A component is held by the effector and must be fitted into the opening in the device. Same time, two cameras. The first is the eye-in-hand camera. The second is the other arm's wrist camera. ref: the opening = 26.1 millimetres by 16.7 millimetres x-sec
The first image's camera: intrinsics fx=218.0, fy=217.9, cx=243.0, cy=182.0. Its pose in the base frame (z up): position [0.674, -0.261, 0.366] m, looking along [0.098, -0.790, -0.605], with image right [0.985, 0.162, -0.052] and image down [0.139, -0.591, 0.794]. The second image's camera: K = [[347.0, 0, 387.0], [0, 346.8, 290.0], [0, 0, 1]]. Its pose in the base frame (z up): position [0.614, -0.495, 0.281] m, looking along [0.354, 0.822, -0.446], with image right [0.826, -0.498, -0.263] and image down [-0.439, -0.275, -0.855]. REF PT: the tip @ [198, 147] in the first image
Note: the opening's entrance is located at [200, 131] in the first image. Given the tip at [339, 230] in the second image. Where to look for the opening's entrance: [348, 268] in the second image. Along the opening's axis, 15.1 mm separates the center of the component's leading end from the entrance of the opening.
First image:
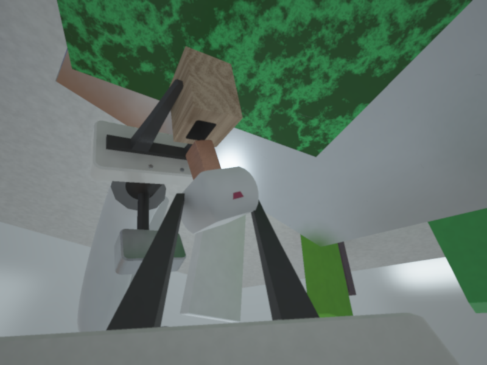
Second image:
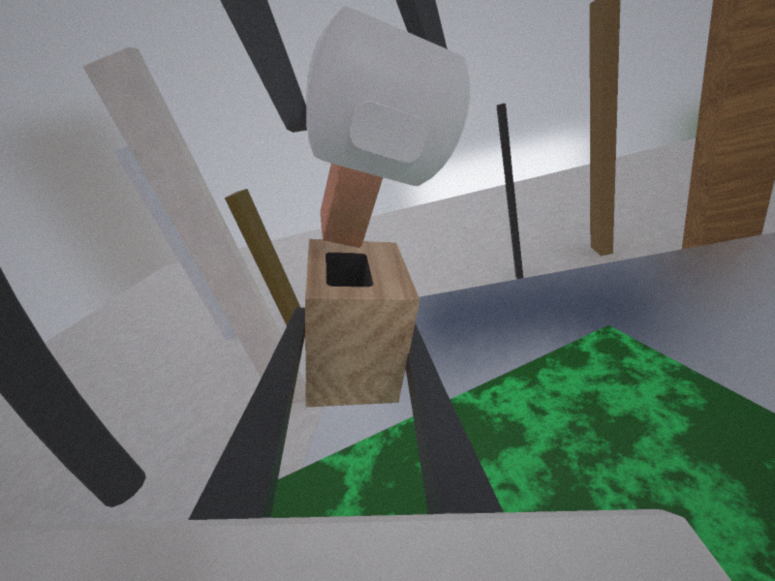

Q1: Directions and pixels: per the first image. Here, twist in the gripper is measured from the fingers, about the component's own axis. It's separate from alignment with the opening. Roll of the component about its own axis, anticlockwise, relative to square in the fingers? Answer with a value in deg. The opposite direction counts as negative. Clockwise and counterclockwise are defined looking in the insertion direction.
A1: -23
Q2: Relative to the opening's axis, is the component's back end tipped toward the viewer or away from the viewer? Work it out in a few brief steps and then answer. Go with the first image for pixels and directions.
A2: If it were straight, the component would be seen about 61° from end-on
It's seen about 66° from end-on
Its back end leans 66 - 61 = 5° away from the viewer, so its tip points toward the viewer
Answer: Away
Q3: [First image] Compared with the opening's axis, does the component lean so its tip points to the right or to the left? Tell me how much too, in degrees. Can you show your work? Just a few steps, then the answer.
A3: Tip at [198, 147]
50 mm back along its center line: [218, 210]
If it were straight, that would be at [206, 212]
The difference has a component of 12.3 px to the right
At about 1.47 px/mm, that's 12.3 / 1.47 = 8.4 mm
Its back end leans asin(8.4 / 50) = 10° that way, so its tip points to the left
Answer: 10 degrees left
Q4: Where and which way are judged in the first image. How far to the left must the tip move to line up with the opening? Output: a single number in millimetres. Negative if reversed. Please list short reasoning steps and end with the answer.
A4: Tip at [198, 147], opening at [200, 131]
Gap along the axis ≈ 15.1 mm
Pushed straight in, it lands at [195, 130]
Its miss has a component of 4.5 px to the left
Scale that way ≈ 1.31 px/mm
Offset = 4.5 / 1.31 = 3.4 mm
Answer: -3.4
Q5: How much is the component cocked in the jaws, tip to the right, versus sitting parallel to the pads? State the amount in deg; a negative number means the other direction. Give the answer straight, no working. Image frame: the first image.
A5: -19
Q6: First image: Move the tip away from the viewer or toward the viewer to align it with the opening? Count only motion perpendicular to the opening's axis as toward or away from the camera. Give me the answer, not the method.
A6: Away
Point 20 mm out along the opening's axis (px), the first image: [203, 154]
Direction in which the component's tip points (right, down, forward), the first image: [-0.33, -0.92, 0.20]
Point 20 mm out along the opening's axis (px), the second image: [351, 218]
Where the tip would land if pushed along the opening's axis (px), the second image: [337, 267]
